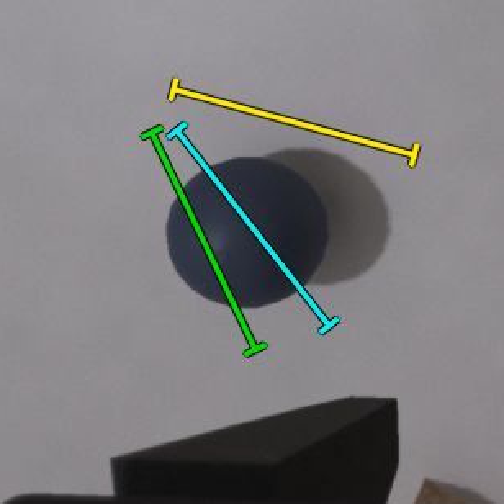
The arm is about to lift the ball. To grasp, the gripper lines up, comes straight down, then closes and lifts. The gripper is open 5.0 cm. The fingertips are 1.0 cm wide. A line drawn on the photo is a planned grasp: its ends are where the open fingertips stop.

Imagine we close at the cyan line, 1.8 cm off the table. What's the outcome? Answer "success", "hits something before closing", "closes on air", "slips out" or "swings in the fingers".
success
